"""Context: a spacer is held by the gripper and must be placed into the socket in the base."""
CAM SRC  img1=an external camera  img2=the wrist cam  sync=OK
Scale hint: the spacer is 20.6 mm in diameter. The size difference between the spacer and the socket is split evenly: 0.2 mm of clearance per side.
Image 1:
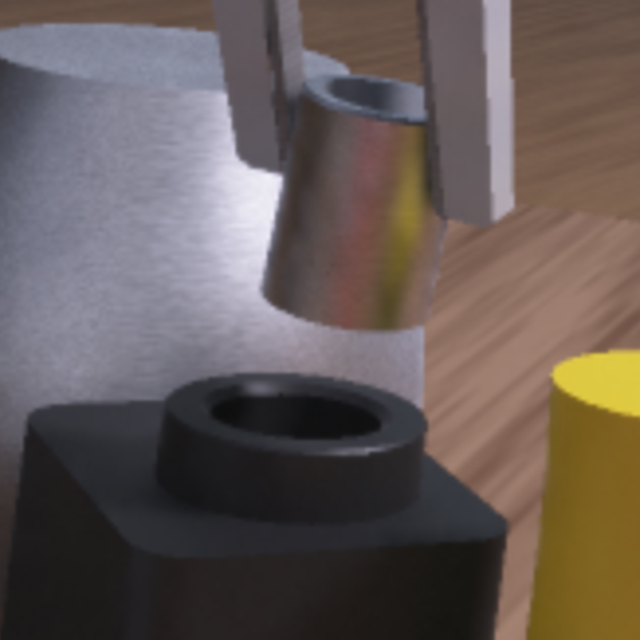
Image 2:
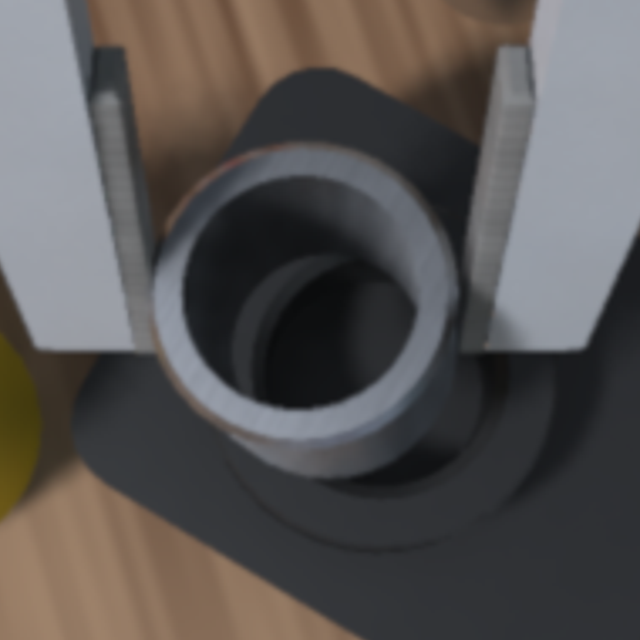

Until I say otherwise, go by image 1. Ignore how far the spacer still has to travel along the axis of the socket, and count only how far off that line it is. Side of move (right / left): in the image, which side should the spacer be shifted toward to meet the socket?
Left
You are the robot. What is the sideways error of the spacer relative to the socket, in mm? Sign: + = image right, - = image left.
+4.1 mm
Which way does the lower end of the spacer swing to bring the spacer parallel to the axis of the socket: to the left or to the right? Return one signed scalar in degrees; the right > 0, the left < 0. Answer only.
4
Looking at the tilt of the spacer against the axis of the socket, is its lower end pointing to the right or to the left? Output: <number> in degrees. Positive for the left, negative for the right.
4
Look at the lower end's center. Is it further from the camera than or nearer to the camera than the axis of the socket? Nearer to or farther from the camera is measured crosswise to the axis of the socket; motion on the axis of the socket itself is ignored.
nearer
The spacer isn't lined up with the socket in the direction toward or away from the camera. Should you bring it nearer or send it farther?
Farther
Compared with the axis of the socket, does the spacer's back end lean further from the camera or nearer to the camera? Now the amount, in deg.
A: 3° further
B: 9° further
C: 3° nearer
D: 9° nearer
C
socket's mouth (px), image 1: [297, 409]
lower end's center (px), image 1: [345, 302]
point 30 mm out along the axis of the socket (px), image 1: [327, 166]
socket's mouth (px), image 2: [380, 368]
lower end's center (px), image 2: [328, 349]
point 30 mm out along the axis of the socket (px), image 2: [400, 311]
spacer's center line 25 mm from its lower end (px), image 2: [300, 293]
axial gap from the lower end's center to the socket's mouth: 14.3 mm
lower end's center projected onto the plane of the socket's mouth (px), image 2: [326, 373]
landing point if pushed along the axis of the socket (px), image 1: [330, 419]
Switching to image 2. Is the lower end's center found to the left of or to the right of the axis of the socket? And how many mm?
left, 4.8 mm
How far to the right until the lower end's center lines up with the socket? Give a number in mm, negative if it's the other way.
4.8
